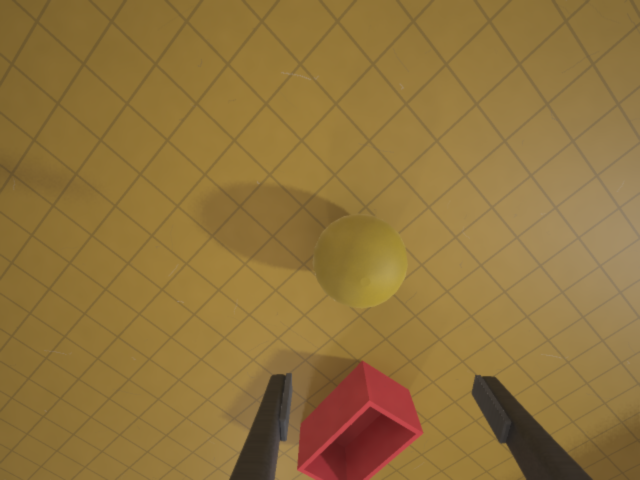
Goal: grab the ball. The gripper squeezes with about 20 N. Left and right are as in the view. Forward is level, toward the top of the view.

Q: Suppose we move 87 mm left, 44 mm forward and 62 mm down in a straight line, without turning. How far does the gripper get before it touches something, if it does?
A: All the way
